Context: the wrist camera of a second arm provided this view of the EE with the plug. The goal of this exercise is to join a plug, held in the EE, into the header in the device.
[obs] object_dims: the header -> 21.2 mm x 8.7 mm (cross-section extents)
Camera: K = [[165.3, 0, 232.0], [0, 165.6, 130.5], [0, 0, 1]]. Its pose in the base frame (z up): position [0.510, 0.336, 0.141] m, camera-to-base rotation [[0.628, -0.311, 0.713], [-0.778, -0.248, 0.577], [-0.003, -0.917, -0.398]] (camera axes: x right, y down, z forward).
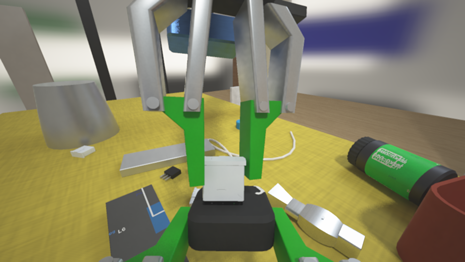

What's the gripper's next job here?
Shift the plug 1.1 mm away from the viewer. Then slide it straight in.

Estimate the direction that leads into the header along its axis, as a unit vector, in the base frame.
[-0.24, -0.18, -0.96]

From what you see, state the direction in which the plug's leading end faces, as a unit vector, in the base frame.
[-0.24, -0.18, -0.95]

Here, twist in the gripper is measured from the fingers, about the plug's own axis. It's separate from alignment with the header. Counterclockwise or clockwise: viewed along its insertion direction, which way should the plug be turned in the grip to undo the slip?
It should be turned counterclockwise in the grip.

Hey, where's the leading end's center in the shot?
(223, 197)

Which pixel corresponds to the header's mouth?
(222, 200)

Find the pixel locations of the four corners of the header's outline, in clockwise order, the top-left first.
(204, 196), (242, 196), (243, 205), (201, 204)

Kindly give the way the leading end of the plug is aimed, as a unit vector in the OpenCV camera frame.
[-0.01, 0.99, 0.11]

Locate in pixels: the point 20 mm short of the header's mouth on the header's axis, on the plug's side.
(223, 164)

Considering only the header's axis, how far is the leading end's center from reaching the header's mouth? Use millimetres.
2.6 mm

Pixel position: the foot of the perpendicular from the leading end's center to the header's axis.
(223, 196)

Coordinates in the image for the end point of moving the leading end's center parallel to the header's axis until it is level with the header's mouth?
(223, 201)

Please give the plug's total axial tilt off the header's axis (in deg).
0.2°
